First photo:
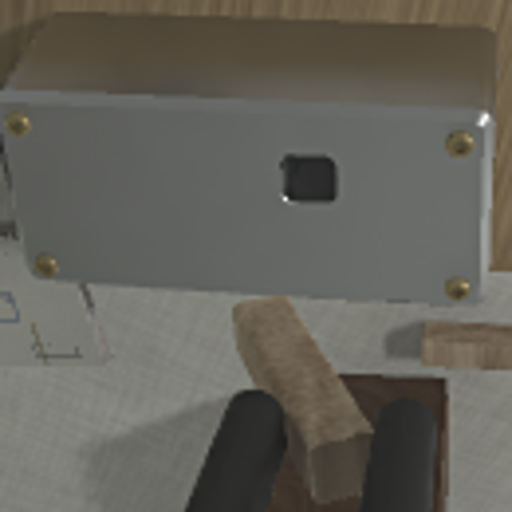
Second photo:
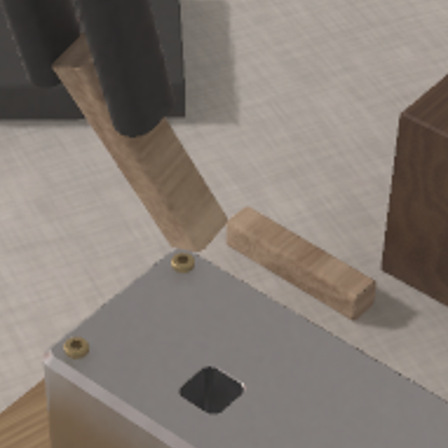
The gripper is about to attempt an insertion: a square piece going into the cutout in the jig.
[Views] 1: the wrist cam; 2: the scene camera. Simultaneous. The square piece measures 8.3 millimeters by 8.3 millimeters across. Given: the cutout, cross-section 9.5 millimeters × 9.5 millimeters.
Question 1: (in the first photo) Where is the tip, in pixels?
(262, 324)
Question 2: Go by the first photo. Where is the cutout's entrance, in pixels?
(308, 180)
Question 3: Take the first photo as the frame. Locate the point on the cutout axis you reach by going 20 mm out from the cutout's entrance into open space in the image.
(289, 252)
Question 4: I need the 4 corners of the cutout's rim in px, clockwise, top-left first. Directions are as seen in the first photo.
(279, 154), (335, 157), (337, 204), (282, 201)
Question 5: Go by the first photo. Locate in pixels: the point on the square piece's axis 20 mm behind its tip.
(300, 391)
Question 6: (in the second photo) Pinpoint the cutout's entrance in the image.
(211, 389)
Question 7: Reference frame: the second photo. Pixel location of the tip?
(199, 233)
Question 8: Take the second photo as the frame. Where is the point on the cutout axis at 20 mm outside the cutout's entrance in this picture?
(213, 312)
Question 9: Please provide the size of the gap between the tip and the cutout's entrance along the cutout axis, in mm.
41.8 mm
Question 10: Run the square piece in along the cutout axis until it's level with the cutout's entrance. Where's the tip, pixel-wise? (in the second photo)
(197, 402)
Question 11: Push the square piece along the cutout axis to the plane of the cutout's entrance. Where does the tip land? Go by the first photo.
(306, 158)
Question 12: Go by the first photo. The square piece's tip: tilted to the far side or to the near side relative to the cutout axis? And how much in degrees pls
Far side, 21°
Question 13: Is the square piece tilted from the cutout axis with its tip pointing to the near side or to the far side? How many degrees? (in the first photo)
Far side, 21°
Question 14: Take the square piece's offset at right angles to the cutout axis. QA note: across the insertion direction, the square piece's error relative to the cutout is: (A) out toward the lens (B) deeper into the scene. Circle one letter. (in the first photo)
A
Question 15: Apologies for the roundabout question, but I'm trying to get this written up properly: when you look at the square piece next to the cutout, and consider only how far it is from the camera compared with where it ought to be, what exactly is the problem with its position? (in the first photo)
It's too close to the camera
